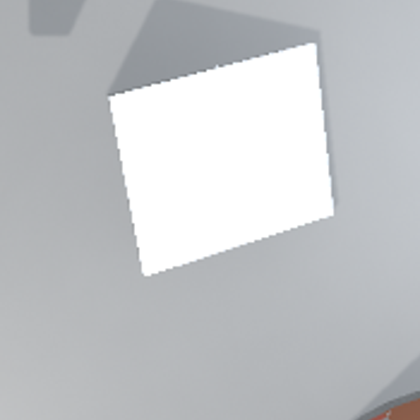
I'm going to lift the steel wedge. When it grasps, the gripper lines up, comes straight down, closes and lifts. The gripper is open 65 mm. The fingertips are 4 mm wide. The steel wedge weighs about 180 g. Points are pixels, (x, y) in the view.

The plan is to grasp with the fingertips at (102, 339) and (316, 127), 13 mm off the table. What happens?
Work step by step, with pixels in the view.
Way in: clear.
The fingers overlap it by 7 mm from their tips.
They meet a corner or a slope.
That's too steep for friction to hold.
Answer: It slips out of the fingers as they lift.
